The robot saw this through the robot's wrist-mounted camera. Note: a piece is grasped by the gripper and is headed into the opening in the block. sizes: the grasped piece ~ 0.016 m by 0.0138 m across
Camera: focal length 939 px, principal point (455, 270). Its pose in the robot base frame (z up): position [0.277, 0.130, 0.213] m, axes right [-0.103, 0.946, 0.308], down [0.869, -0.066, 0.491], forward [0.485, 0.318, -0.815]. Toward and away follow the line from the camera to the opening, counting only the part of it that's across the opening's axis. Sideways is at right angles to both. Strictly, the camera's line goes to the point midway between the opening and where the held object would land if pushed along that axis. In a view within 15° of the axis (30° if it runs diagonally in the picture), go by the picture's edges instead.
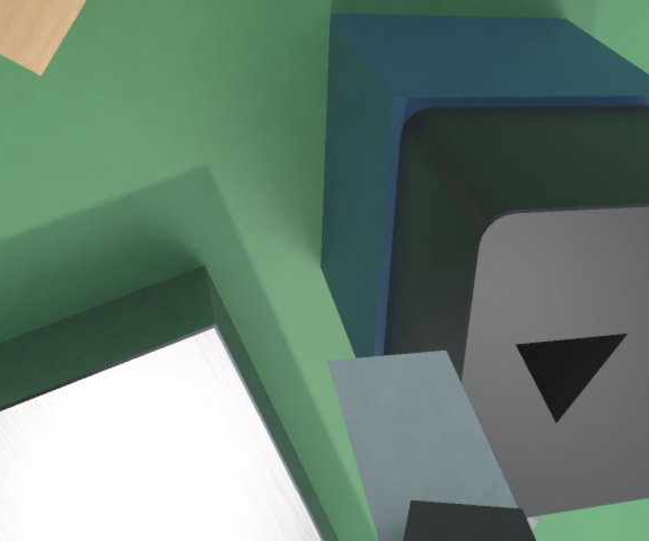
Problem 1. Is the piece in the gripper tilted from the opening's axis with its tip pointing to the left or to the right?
Right

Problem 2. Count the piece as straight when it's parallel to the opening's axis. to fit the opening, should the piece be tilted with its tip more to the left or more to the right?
left

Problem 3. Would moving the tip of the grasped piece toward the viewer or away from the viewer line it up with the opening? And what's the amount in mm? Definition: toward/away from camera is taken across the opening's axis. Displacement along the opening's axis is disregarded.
Away, 26.4 mm

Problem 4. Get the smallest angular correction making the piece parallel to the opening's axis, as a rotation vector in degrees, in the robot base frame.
[-1, -3, 0]

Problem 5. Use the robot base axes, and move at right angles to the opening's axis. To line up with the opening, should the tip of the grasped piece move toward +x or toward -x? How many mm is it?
+x, 10.6 mm

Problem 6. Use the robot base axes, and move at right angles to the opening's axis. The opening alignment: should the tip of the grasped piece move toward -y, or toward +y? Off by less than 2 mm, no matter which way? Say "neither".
+y

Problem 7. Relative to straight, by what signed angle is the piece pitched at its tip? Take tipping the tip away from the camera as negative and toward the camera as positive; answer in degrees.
+3°

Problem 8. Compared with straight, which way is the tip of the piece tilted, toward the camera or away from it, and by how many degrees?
Toward the camera, 3°

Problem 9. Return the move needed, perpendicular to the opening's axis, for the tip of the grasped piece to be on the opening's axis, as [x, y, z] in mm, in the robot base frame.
[10.6, 34.1, 0.0]

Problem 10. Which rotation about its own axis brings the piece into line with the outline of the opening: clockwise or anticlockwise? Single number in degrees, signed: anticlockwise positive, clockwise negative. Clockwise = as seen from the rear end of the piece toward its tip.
0

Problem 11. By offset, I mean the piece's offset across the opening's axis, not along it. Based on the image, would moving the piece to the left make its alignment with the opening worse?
Yes

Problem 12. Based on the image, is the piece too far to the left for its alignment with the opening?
Yes
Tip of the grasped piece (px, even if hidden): (383, 380)
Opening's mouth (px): (567, 368)
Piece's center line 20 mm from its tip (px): (422, 489)
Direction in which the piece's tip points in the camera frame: [-0.29, -0.54, 0.79]
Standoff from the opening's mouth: 12.0 mm
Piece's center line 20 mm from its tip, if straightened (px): (426, 481)
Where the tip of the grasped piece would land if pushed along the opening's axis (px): (363, 331)
